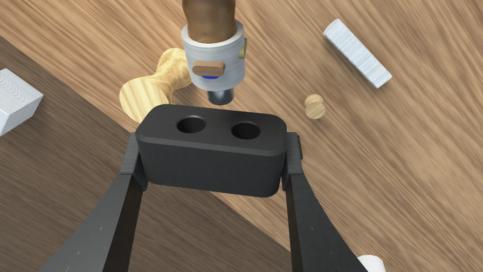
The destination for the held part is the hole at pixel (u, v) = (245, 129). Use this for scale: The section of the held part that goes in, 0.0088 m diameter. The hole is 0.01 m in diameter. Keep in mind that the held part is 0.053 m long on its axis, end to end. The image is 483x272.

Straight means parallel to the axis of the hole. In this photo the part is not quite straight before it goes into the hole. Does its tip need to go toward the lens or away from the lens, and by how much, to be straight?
Toward the lens, 11.3°
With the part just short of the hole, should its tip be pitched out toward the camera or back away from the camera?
Out toward the camera
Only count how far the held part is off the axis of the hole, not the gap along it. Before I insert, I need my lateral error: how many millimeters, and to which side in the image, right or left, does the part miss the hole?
8.6 mm, left
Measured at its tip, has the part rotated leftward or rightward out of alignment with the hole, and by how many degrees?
Rightward, 4.7°
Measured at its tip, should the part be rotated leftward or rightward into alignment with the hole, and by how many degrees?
Leftward, 4.7°
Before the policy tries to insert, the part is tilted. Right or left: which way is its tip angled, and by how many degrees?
Right, 4.7 degrees
